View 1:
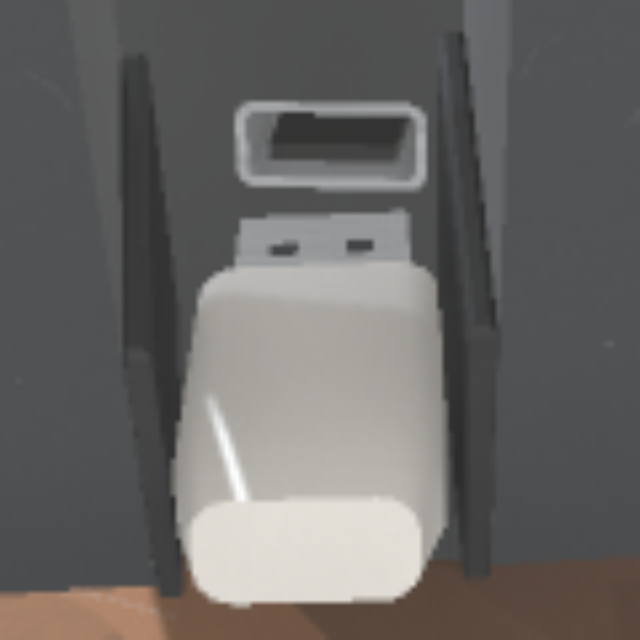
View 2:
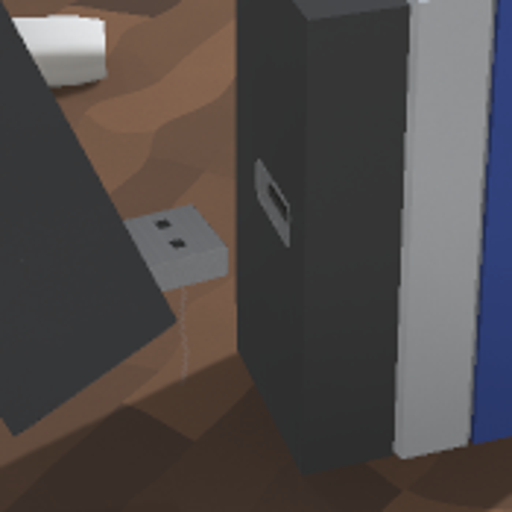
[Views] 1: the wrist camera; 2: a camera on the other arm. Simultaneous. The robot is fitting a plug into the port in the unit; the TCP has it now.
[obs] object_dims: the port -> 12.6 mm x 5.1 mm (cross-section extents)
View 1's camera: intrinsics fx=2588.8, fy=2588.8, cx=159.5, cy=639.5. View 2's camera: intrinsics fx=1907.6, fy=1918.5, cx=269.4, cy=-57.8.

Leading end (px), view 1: [325, 242]
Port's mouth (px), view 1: [331, 146]
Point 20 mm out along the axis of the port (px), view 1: [289, 265]
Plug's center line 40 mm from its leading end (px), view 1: [306, 535]
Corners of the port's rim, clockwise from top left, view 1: [245, 111], [416, 115], [416, 180], [248, 176]
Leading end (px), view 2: [210, 238]
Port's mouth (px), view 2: [273, 202]
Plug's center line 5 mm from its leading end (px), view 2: [175, 247]
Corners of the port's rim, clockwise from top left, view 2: [258, 162], [288, 210], [288, 243], [258, 194]
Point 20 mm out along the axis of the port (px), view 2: [128, 227]
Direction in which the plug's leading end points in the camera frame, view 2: [0.91, -0.17, 0.38]
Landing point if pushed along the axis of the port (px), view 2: [274, 227]
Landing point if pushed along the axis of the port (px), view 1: [342, 189]

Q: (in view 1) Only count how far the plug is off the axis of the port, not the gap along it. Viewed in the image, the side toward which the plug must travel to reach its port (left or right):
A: Left

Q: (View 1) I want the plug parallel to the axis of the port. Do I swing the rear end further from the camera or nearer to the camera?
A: Further

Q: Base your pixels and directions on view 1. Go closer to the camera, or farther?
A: Closer.

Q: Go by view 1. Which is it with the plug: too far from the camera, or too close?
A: Too far from the camera, 3.0 mm.

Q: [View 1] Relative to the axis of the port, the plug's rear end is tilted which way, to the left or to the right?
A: Right
